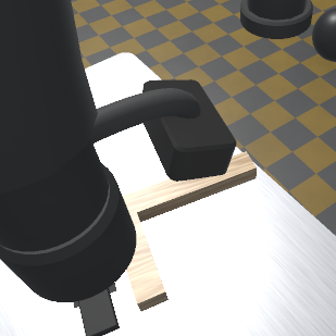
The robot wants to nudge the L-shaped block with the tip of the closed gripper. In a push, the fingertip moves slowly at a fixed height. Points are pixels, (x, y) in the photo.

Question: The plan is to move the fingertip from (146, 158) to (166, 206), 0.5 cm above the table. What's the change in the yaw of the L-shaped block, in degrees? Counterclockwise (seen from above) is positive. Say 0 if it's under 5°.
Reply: 0
